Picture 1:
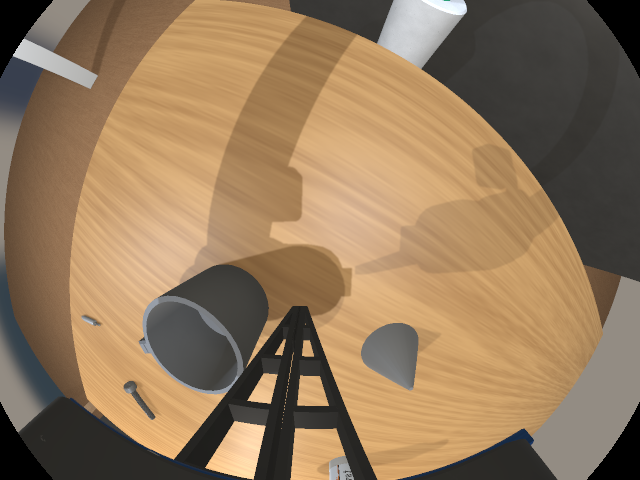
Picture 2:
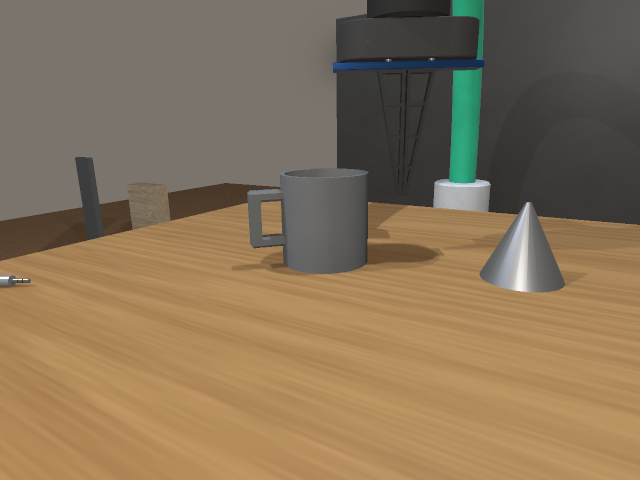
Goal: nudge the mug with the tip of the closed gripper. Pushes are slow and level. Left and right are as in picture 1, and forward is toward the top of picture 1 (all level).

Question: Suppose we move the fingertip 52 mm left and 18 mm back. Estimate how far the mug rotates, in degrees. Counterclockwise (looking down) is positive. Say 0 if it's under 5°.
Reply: 0

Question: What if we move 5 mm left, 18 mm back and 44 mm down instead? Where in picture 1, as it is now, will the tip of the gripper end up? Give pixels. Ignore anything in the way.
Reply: (299, 307)

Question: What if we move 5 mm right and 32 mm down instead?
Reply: (309, 292)

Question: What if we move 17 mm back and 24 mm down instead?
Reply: (303, 317)

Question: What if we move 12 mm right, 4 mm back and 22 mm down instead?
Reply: (319, 303)
